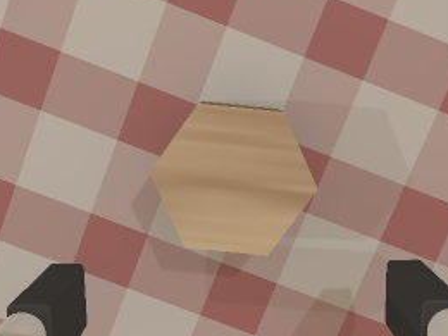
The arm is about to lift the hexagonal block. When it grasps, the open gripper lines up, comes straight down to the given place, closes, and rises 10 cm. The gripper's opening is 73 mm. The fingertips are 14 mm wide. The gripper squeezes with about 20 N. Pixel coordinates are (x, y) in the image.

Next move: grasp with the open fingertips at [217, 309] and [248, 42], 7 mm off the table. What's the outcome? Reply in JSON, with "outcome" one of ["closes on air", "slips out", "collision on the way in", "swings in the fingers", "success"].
{"outcome": "success"}
